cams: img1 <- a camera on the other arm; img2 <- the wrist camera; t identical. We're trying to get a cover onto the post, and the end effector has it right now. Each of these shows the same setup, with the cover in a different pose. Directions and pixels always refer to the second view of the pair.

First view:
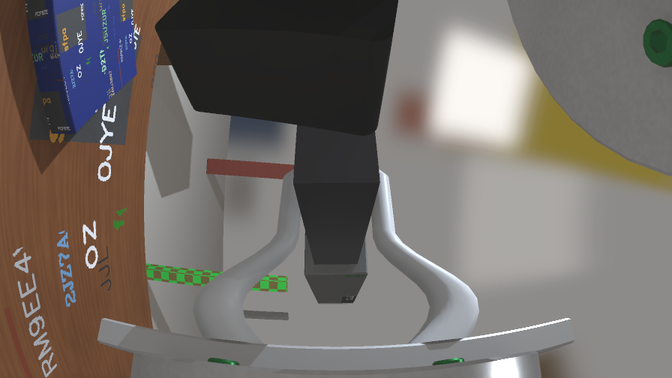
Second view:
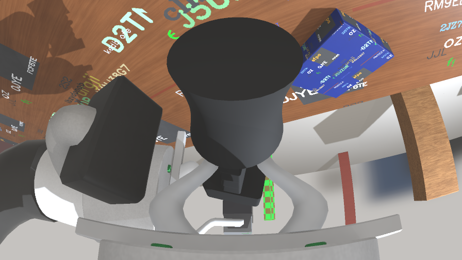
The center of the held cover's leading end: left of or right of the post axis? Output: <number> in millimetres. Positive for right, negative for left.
+1
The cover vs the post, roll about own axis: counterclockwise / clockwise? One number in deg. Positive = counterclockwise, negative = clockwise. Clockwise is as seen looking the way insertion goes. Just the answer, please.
-13
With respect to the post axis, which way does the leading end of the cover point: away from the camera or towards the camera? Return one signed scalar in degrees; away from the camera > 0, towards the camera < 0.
0
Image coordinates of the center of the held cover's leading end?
(237, 177)
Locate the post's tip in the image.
(237, 199)
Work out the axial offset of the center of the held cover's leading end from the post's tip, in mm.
22

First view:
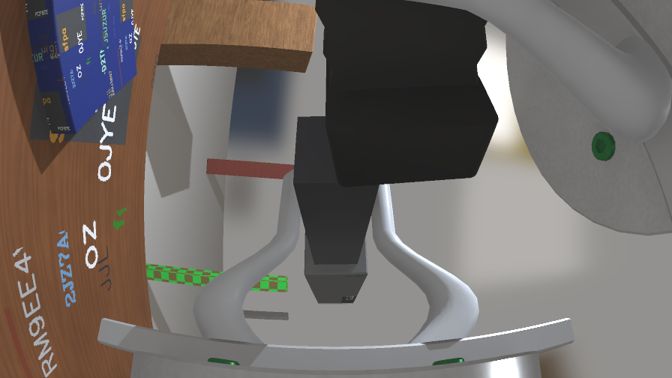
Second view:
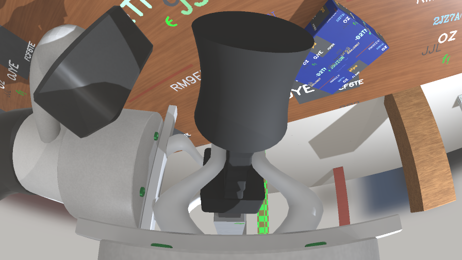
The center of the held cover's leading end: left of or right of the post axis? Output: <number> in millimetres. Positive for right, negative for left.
+1
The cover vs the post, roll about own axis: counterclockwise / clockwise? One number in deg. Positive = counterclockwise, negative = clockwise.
0
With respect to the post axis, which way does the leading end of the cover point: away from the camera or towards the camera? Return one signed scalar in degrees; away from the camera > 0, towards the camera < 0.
-7
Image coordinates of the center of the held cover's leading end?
(230, 188)
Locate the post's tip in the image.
(228, 169)
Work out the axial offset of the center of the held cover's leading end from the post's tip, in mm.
5
